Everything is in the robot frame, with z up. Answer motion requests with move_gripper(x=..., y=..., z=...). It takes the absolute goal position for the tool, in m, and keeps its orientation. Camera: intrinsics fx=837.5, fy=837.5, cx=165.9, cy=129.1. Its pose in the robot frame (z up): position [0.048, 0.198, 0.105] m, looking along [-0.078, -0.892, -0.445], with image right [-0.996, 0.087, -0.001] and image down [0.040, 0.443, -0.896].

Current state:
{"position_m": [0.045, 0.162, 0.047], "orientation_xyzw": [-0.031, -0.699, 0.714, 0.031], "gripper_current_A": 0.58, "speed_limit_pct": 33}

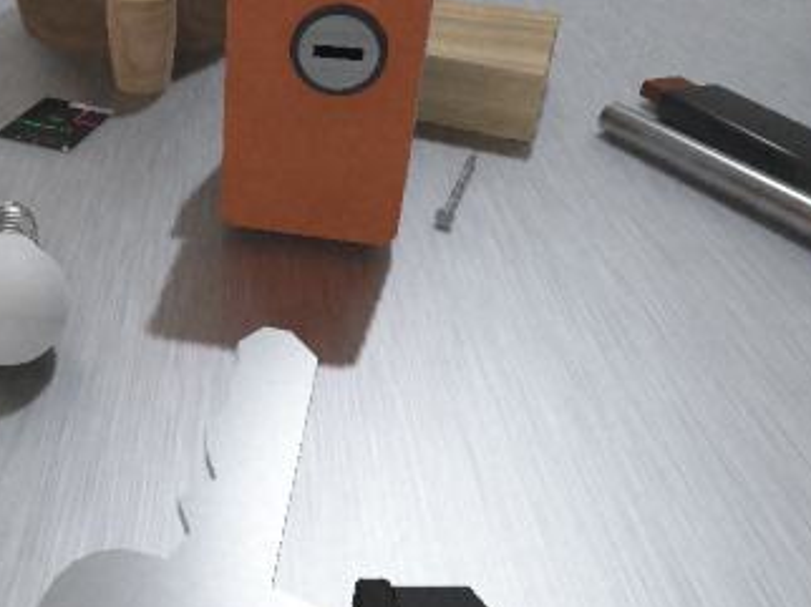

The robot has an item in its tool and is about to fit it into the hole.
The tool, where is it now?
[0.045, 0.162, 0.047]

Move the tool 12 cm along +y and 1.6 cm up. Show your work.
Now at [0.045, 0.162, 0.047]
Move by [0.000, 0.120, 0.016]
x: 0.045 + 0.000 = 0.045
y: 0.162 + 0.120 = 0.282
z: 0.047 + 0.016 = 0.063
Final answer: move_gripper(x=0.045, y=0.282, z=0.063)
